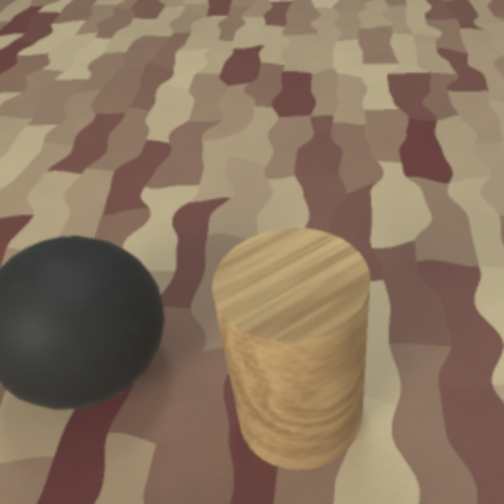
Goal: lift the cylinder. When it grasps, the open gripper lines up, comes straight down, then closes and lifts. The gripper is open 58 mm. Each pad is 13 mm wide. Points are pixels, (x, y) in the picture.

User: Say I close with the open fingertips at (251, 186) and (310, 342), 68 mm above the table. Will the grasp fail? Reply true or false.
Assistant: true
